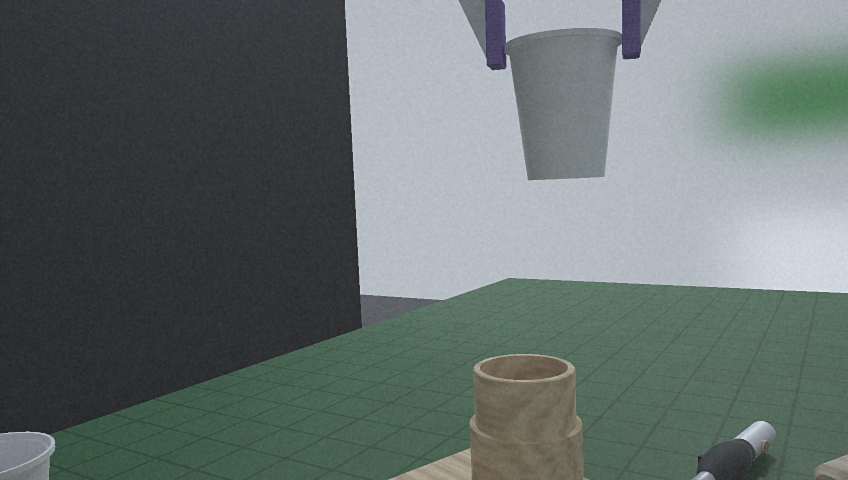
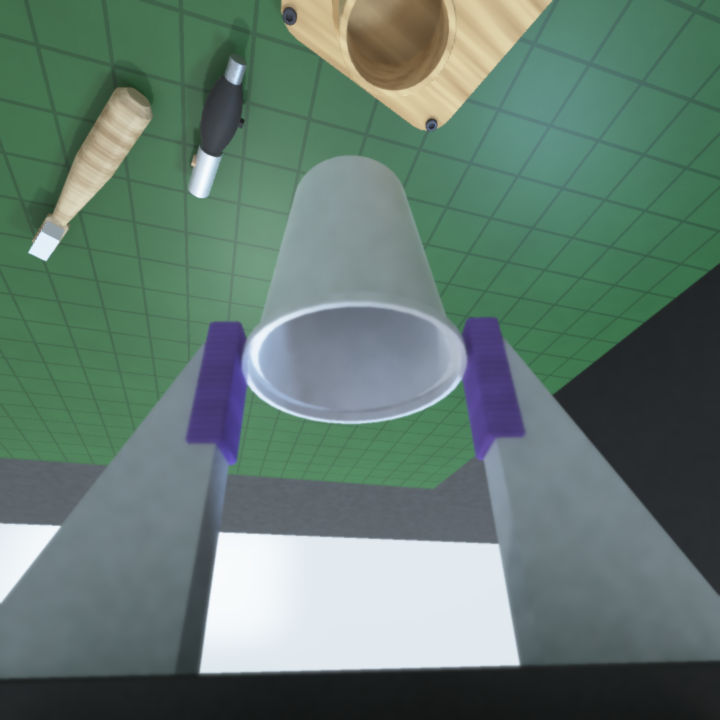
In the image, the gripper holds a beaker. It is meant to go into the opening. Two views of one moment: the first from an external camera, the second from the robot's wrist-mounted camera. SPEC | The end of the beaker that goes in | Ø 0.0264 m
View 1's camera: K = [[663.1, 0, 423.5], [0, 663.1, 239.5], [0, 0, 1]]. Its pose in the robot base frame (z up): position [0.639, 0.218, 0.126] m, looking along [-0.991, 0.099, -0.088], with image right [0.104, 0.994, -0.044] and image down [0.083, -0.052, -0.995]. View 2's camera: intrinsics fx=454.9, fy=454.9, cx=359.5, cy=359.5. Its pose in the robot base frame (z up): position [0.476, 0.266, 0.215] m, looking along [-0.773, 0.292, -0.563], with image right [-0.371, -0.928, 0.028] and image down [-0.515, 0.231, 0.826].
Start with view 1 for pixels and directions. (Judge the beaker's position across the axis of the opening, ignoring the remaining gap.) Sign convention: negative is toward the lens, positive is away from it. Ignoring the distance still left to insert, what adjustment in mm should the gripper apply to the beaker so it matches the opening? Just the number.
-9.4
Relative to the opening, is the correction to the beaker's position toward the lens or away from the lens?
Toward the lens
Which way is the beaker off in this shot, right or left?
It's off to the right.
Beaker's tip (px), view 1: [565, 178]
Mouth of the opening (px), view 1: [523, 366]
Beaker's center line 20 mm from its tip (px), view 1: [564, 121]
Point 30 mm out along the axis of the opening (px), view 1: [520, 282]
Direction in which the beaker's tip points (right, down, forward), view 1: [0.04, 1.00, 0.08]
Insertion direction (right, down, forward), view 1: [0.04, 1.00, 0.09]
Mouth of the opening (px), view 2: [397, 36]
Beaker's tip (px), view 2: [350, 206]
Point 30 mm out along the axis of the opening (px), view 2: [406, 85]
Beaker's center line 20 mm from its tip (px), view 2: [352, 267]
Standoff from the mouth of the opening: 64.9 mm
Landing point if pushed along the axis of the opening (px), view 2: [347, 77]
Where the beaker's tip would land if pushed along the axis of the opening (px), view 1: [570, 359]
